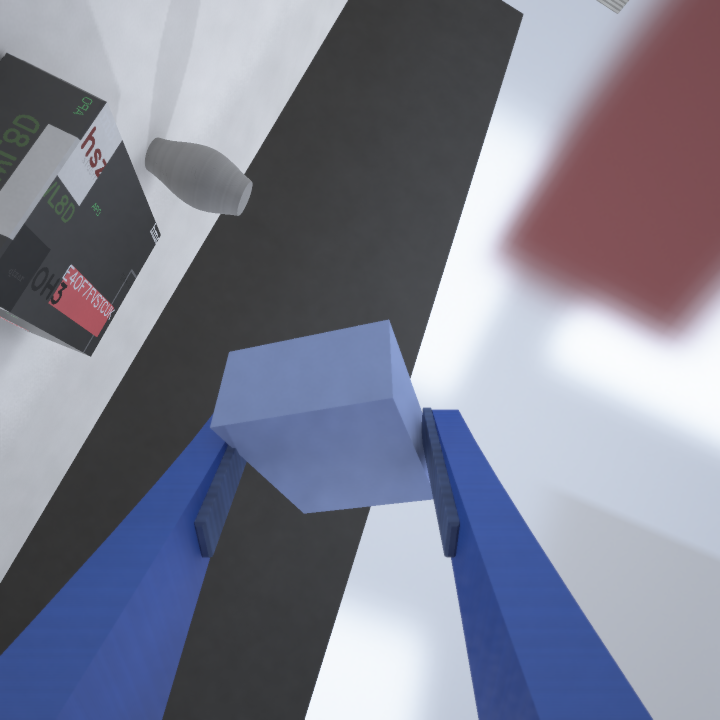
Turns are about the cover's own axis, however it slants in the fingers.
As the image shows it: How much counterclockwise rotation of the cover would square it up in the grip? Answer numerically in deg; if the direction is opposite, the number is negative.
-16

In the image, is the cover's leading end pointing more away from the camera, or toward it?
Away
